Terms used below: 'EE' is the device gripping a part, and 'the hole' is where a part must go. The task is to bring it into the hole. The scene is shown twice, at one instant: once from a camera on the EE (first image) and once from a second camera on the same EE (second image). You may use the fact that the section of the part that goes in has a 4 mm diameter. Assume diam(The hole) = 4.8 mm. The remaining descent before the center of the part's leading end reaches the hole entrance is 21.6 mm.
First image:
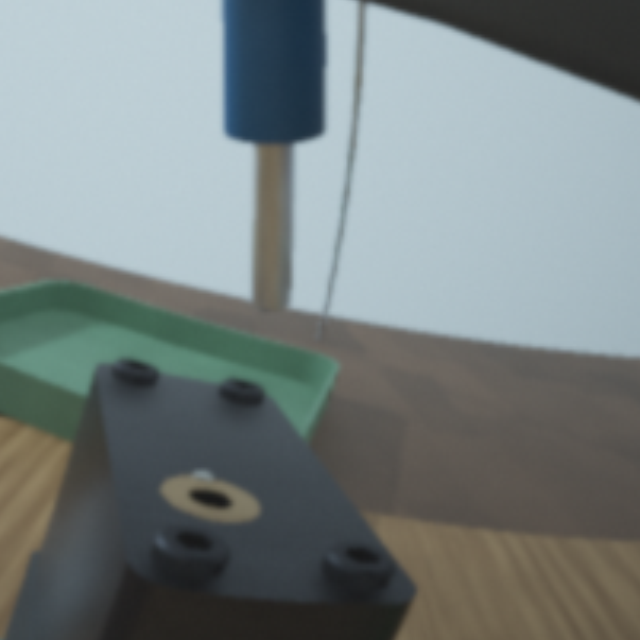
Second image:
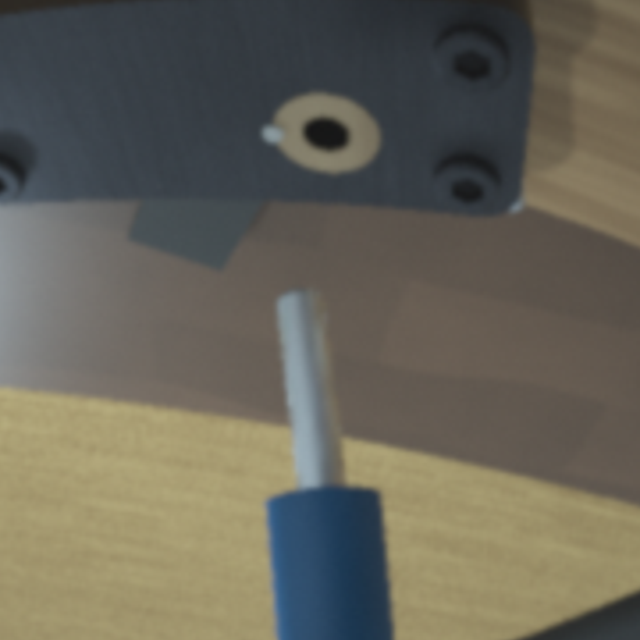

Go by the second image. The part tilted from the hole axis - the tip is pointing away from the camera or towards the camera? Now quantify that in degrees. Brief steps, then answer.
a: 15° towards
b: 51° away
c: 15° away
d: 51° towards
If it were straight, the part would be seen about 51° from end-on
It's seen about 66° from end-on
Its tail end leans 66 - 51 = 15° away from the camera, so its tip points towards the camera
=> a
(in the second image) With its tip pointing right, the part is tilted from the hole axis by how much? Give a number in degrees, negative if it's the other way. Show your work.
Tip at (299, 295)
20 mm back along its center line: (325, 522)
If it were straight, that would be at (262, 497)
The difference has a component of 69.0 px right
At about 12.9 px/mm, that's 69.0 / 12.9 = 5.3 mm
Its tail end leans asin(5.3 / 20) = 15° that way, so its tip points left
=> -15
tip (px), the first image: (270, 305)
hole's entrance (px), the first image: (210, 498)
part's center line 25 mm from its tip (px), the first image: (274, 55)
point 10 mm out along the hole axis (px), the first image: (239, 413)
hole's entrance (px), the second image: (326, 134)
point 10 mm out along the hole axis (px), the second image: (315, 201)
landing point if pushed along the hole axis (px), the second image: (326, 134)
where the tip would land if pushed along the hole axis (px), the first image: (210, 498)
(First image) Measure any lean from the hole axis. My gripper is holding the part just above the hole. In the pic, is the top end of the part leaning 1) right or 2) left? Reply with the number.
2
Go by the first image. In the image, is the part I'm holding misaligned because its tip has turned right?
Yes
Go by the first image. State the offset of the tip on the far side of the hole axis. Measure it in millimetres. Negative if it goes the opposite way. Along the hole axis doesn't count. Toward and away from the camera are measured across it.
0.0
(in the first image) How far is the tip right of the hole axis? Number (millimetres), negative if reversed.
-0.1
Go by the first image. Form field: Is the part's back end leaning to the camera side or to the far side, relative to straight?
The back end leans 17° to the camera side.
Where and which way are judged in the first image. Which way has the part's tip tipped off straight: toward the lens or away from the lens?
Away from the lens, by 17°.
